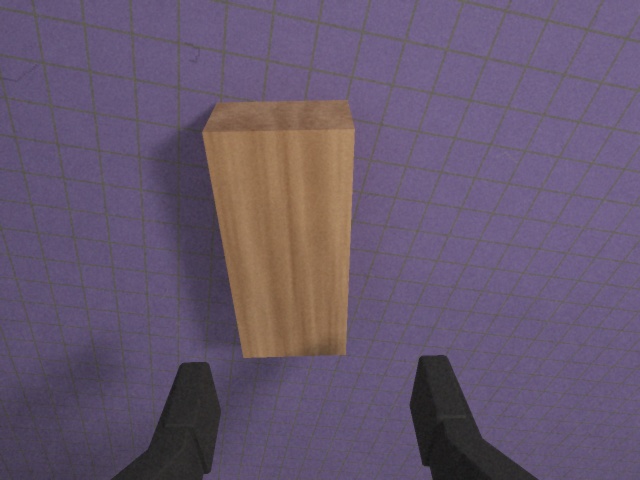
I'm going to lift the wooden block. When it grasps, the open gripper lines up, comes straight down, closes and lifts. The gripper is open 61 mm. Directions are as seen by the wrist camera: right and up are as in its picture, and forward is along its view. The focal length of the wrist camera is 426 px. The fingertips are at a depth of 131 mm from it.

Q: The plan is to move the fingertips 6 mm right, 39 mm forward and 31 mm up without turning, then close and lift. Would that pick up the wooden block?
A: No

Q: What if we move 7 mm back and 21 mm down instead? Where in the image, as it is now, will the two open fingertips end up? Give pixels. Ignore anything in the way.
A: (210, 469) and (418, 462)

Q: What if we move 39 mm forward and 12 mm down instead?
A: (239, 383) and (392, 378)

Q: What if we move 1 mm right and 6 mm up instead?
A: (218, 368) and (415, 363)

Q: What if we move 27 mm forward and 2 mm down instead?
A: (233, 368) and (397, 363)
